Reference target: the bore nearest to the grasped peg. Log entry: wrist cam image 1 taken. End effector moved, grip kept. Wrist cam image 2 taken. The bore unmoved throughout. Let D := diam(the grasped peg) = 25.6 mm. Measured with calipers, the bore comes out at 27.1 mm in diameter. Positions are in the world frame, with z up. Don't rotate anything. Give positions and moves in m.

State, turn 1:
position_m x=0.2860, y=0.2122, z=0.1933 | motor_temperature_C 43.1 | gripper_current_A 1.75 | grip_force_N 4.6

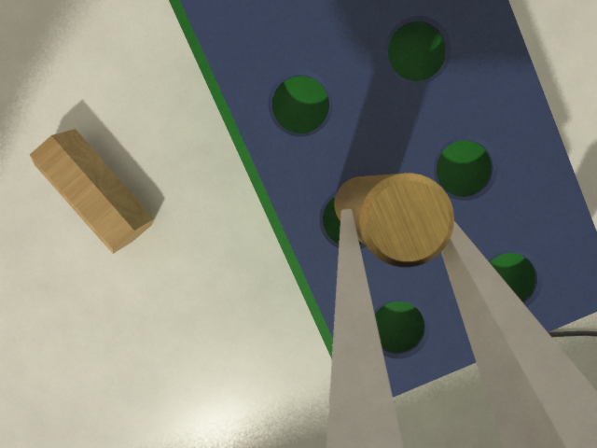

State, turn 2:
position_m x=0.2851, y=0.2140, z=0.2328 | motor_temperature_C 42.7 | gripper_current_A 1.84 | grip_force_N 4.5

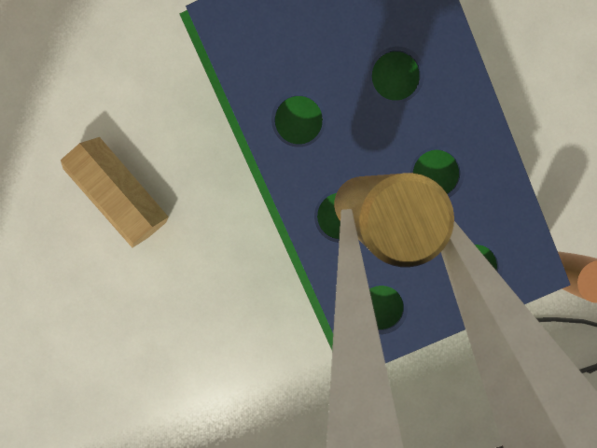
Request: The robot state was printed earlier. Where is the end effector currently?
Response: x=0.2851, y=0.2140, z=0.2328
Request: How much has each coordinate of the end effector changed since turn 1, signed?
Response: x=-0.0009, y=0.0018, z=0.0395
